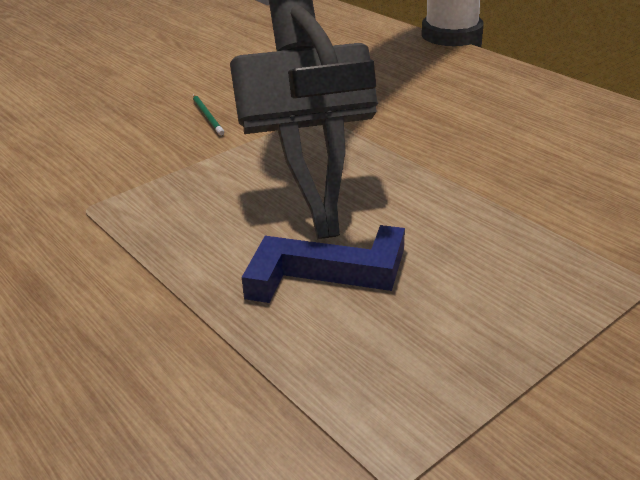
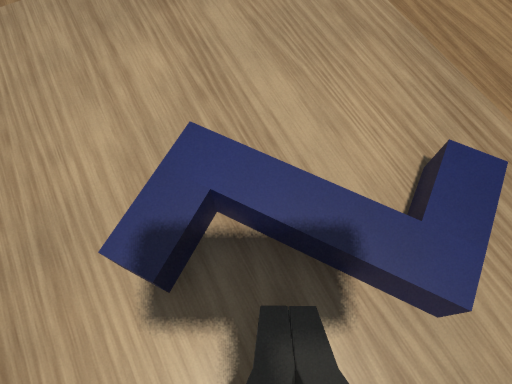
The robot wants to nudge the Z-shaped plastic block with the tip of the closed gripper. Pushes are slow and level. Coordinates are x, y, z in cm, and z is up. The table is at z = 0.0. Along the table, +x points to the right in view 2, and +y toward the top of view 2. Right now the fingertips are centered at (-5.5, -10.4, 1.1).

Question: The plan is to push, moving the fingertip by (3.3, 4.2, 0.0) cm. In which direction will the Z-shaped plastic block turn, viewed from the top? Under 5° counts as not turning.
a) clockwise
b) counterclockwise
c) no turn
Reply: b
